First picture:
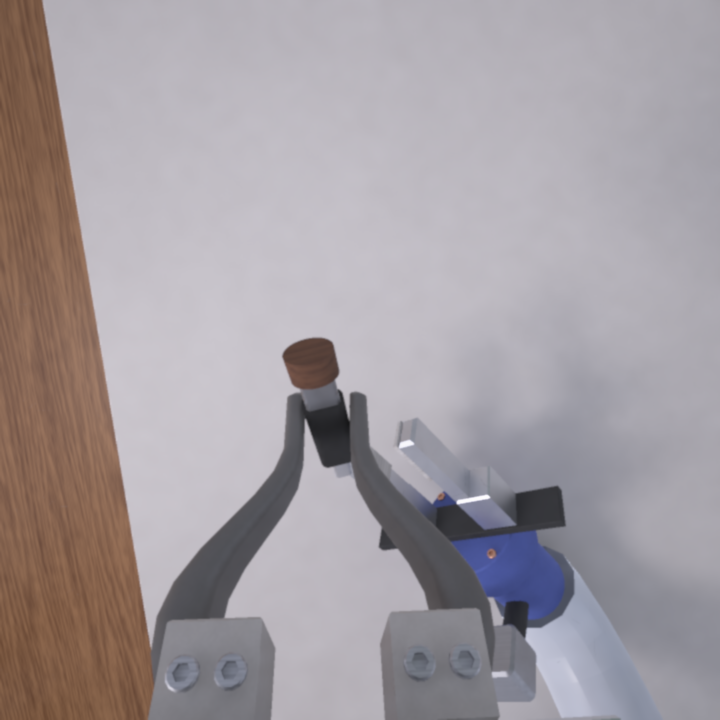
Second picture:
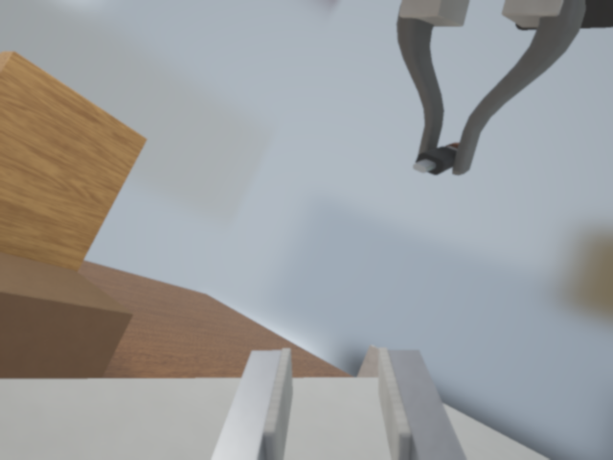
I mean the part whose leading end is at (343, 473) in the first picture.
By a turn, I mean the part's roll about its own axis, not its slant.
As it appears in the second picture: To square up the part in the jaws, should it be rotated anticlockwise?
Yes
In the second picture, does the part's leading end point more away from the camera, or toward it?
Toward
